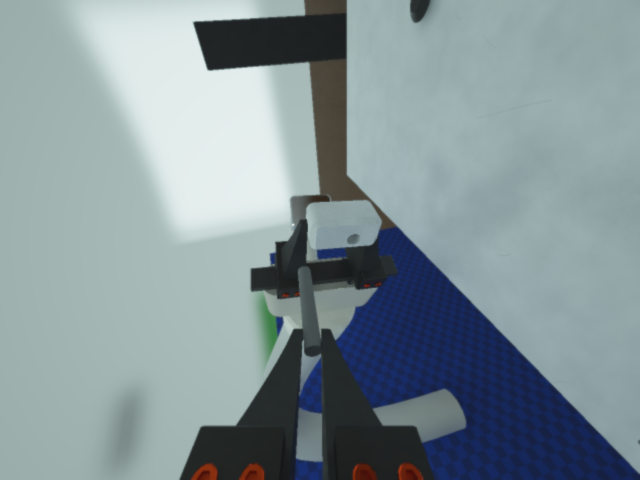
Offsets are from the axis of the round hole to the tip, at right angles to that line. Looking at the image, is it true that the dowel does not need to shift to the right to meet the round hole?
No
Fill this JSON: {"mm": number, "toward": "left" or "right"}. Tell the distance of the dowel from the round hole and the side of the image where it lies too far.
{"mm": 30, "toward": "left"}
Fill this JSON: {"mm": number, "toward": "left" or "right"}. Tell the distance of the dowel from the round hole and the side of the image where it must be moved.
{"mm": 30, "toward": "right"}
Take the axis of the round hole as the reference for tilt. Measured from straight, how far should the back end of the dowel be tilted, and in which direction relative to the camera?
13°, away from the camera
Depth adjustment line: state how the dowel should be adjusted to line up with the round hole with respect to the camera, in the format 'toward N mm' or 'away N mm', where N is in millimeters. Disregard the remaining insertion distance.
toward 13 mm
